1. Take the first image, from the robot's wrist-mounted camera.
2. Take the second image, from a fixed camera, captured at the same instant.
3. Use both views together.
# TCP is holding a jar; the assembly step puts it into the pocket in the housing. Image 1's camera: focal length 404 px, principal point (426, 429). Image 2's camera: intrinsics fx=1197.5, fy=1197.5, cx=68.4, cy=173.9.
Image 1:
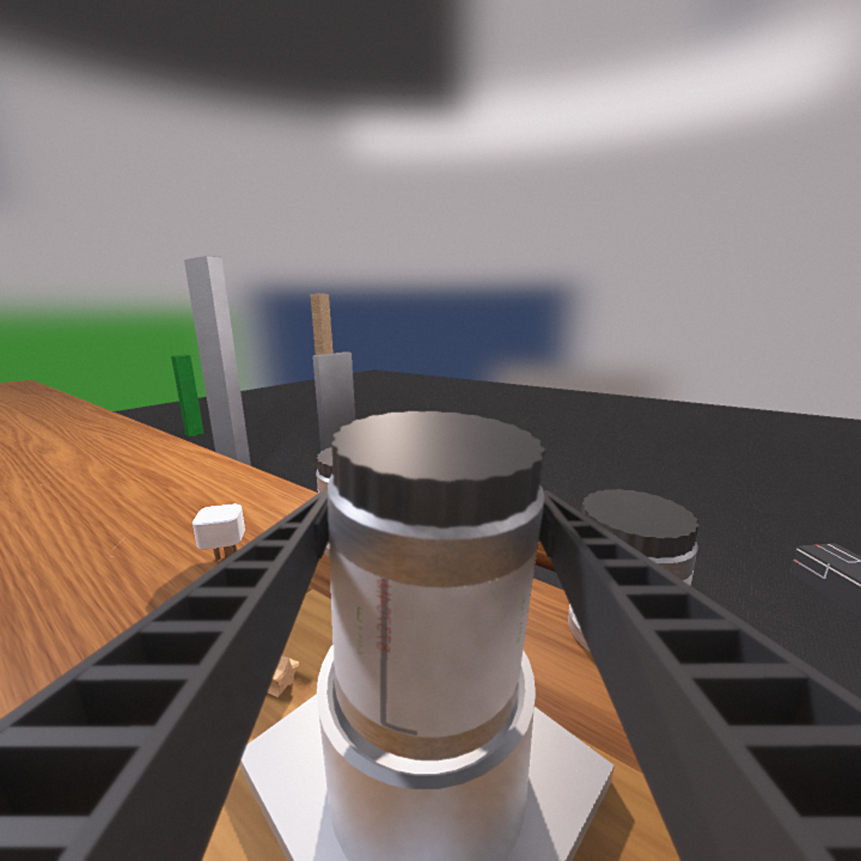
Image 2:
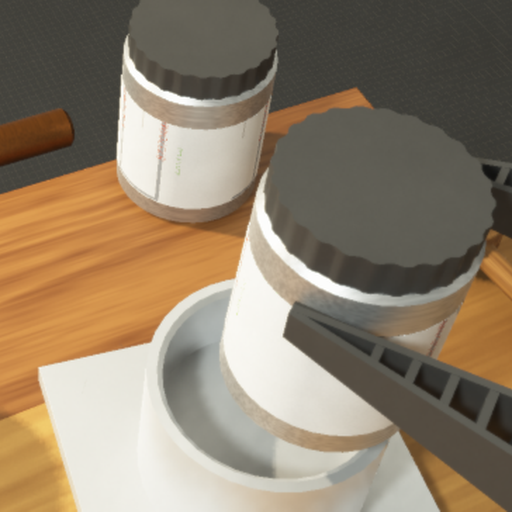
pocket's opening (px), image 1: (425, 669)
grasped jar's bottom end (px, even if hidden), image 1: (426, 668)
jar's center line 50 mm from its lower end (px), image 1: (432, 548)
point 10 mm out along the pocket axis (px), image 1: (425, 649)
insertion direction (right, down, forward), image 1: [0.01, 0.96, 0.28]
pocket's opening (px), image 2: (272, 377)
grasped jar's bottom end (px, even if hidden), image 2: (317, 369)
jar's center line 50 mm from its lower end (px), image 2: (351, 270)
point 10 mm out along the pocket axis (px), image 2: (276, 360)
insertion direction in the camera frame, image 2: [-0.01, 0.68, 0.74]
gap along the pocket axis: 14.9 mm
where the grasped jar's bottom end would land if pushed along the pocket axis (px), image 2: (309, 394)
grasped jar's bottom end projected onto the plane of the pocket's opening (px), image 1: (426, 700)

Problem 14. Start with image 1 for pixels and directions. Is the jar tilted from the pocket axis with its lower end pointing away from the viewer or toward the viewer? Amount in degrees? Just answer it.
away, 1 degree

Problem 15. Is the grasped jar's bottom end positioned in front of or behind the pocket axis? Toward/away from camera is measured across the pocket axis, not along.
in front

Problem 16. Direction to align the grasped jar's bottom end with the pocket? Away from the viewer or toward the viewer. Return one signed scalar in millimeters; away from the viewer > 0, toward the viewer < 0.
13.5

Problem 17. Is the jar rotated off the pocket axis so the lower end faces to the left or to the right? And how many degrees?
left, 3 degrees

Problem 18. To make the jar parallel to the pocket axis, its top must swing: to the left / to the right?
left
